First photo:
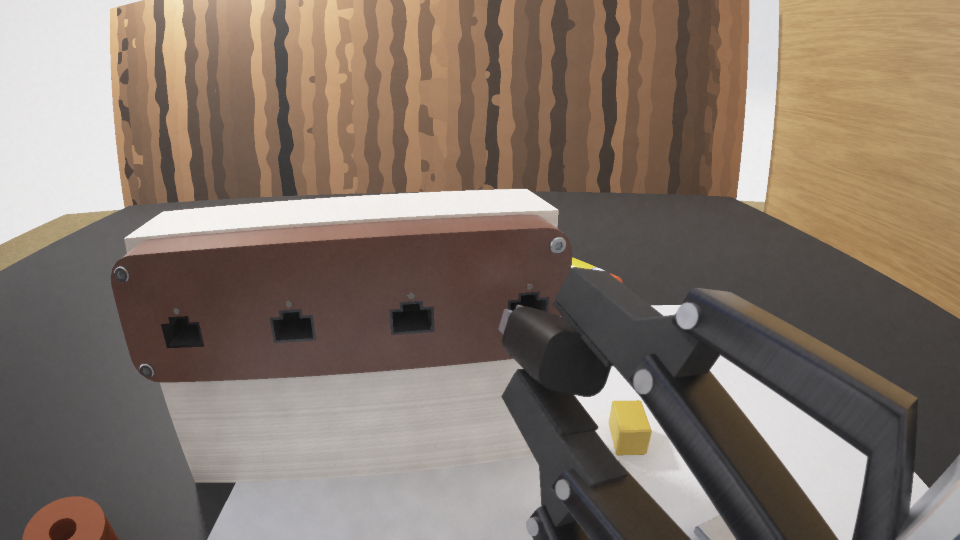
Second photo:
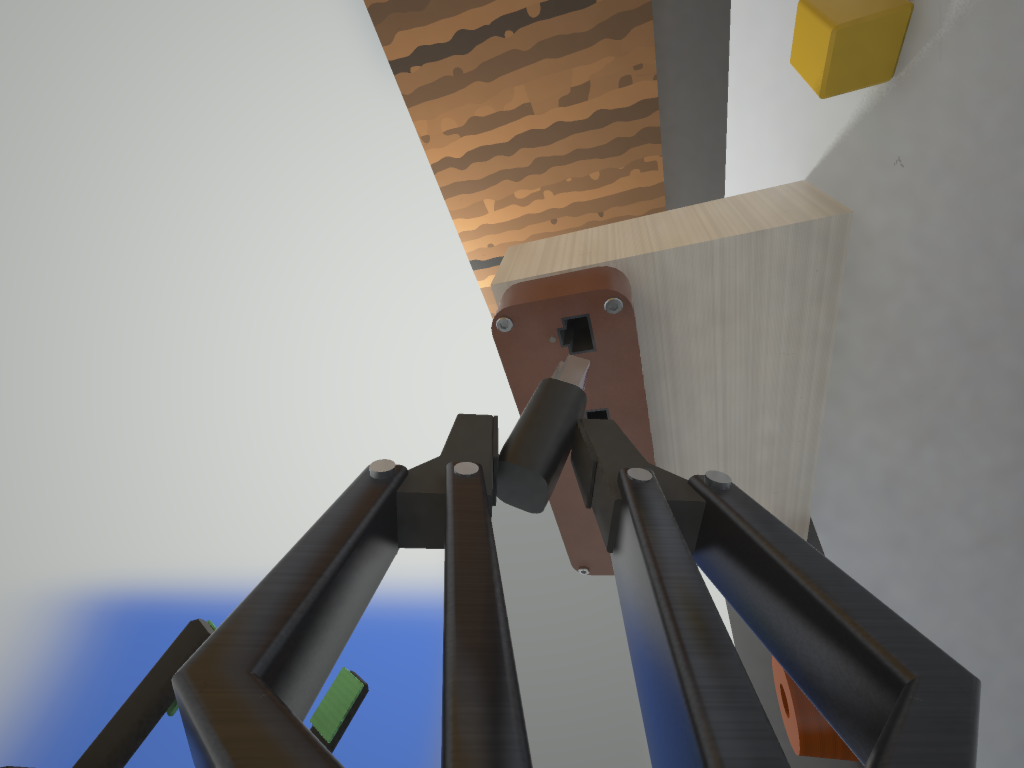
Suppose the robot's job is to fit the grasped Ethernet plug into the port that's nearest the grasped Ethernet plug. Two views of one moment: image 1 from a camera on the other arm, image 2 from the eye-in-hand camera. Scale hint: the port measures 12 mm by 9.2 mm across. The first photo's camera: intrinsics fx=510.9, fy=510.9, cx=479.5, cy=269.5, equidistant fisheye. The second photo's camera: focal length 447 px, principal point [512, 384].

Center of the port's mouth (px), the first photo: [528, 311]
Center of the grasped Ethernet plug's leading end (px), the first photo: [519, 323]
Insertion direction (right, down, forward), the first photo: [-0.21, -0.34, 0.92]
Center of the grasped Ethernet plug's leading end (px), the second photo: [577, 371]
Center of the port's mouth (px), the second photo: [579, 334]
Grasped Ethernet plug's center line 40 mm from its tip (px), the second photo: [528, 469]
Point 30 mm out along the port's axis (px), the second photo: [574, 393]
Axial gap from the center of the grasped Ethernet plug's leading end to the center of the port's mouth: 11 mm
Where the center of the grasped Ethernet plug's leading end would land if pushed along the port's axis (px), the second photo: [578, 352]
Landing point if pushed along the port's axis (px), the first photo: [509, 308]
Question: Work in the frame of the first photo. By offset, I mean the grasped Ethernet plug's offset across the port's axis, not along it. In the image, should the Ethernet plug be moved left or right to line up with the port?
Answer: Right
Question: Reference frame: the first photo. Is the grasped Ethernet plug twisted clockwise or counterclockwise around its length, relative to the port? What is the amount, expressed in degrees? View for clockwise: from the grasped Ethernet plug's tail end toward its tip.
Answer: Clockwise, 20 degrees
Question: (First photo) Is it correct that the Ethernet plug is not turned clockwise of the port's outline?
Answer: No
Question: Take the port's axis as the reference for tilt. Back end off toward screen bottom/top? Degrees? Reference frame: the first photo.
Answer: Toward screen top, 14°
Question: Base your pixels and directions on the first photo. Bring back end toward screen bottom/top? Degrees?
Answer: Toward screen bottom, 14°
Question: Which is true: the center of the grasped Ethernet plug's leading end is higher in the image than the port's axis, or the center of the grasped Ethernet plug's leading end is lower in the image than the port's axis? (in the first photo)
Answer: Higher
